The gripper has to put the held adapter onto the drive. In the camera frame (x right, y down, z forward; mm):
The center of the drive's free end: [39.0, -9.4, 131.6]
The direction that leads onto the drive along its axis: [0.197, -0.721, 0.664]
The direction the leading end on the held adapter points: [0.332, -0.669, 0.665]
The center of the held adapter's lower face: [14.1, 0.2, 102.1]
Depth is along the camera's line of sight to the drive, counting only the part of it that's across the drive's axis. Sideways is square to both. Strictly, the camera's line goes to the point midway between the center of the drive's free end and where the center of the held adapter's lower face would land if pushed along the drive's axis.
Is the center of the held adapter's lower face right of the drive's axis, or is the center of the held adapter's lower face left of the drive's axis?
Left
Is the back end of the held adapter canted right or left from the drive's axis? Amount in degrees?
Left, 8°
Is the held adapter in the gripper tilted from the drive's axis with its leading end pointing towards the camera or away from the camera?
Away
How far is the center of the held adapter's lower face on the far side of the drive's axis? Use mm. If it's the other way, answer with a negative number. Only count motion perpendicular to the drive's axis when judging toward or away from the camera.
-17.4
